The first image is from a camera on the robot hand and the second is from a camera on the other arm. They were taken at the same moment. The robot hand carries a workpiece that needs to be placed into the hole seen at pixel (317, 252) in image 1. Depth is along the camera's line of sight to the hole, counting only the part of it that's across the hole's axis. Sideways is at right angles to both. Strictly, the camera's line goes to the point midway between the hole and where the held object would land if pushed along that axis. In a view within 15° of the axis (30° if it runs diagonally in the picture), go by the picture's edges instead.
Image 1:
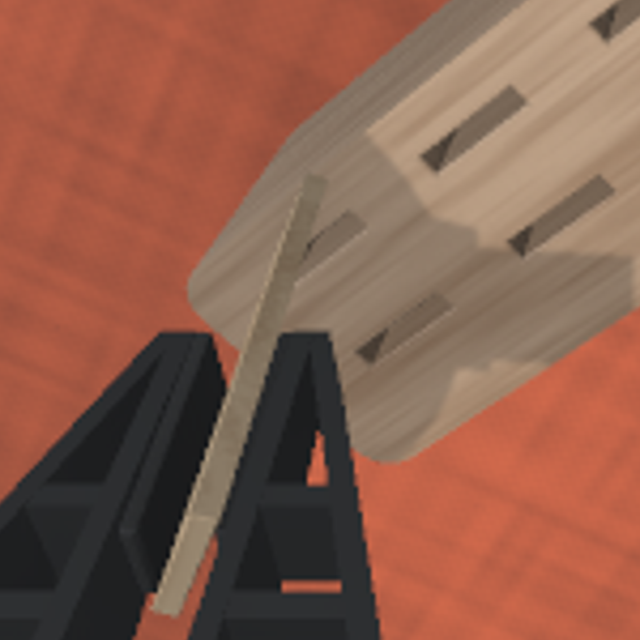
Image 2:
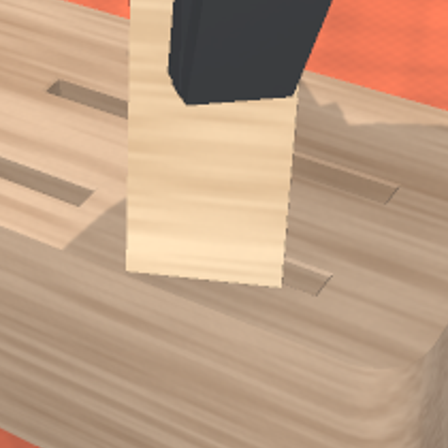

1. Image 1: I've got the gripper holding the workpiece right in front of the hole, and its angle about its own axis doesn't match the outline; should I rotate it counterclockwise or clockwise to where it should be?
Rotate it 24° clockwise.

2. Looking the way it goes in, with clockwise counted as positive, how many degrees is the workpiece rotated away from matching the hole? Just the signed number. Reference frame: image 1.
-24

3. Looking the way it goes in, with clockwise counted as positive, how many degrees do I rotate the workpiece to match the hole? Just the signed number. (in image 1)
+24

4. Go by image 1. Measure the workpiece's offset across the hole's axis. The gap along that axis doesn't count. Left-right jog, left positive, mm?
-4.1 mm

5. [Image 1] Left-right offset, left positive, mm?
4.1 mm

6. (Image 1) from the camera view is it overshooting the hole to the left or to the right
to the left

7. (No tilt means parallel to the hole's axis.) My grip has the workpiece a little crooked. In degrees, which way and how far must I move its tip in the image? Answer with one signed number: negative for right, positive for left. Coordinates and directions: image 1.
-9°

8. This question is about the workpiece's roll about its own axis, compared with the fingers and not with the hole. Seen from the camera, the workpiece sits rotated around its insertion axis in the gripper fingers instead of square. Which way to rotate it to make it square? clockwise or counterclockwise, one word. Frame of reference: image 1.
counterclockwise

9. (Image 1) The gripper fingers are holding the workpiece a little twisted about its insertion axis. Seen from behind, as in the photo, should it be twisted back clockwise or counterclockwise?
Counterclockwise

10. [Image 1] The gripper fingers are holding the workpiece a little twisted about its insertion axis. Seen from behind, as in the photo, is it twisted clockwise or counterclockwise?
Clockwise

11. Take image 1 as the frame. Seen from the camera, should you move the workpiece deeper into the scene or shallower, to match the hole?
Deeper

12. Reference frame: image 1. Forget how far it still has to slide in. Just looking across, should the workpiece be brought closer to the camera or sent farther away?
farther away

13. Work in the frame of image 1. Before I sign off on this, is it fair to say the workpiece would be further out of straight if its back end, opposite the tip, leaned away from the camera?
Yes

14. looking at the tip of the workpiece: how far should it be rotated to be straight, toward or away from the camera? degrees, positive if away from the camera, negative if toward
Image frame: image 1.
+3°

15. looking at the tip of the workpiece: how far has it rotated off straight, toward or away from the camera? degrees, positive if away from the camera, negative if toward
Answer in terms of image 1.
-3°
